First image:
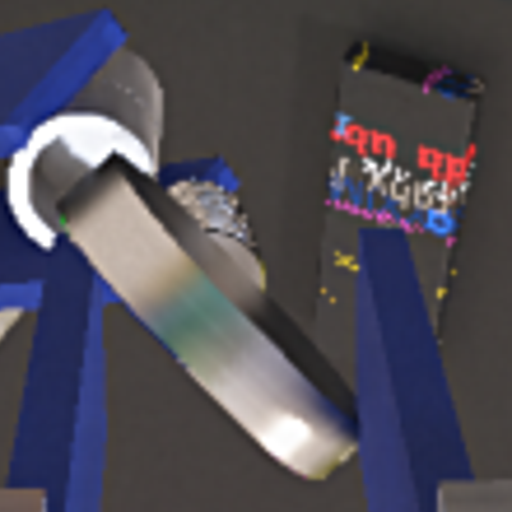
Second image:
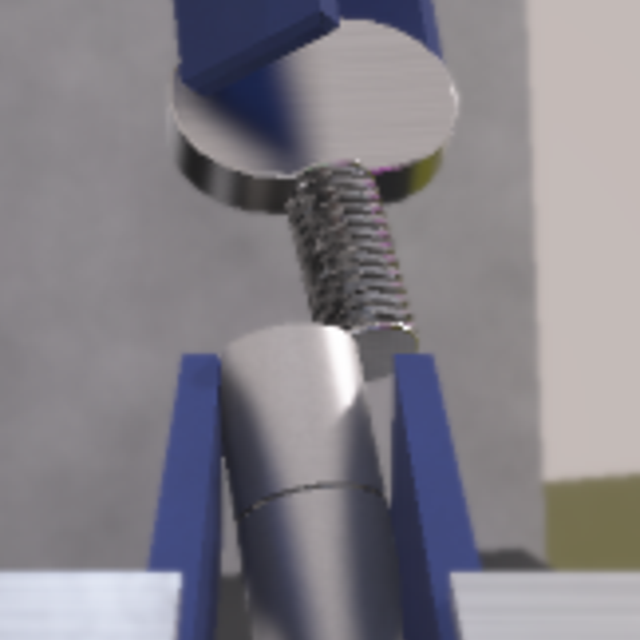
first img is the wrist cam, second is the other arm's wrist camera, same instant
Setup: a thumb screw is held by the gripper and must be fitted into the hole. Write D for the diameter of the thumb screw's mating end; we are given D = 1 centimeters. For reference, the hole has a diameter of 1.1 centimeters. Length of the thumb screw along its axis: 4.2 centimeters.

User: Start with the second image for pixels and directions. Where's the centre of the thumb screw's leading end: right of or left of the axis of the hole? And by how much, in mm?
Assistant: 8.2 mm right
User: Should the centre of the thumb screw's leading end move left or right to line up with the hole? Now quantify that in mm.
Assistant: 8.2 mm left
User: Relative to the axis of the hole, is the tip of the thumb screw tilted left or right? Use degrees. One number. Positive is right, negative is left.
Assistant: 2
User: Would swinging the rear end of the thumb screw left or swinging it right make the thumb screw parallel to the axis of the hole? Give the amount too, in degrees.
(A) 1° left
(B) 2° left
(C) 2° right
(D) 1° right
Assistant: C
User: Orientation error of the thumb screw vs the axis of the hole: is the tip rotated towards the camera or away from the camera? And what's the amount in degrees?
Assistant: 5° towards
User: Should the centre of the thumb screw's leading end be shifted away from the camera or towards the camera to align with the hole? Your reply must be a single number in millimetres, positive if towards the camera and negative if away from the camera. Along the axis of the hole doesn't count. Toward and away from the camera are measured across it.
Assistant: 7.7
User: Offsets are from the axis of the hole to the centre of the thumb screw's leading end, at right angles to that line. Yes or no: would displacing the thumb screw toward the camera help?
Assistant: Yes
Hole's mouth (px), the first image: [83, 187]
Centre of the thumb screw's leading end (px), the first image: [196, 231]
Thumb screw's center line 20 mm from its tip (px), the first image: [208, 282]
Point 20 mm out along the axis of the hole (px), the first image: [71, 250]
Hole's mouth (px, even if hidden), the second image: [284, 361]
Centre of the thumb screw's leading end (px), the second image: [371, 356]
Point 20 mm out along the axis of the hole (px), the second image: [253, 182]
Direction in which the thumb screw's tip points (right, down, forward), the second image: [0.18, 0.85, -0.50]
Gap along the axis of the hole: 2.9 mm
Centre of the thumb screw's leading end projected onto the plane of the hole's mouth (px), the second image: [377, 382]
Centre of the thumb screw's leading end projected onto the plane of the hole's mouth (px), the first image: [196, 222]
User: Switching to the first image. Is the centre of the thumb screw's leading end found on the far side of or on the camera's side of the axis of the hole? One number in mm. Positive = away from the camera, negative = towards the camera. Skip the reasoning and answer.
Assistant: 2.4
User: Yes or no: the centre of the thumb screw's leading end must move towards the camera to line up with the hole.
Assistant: Yes
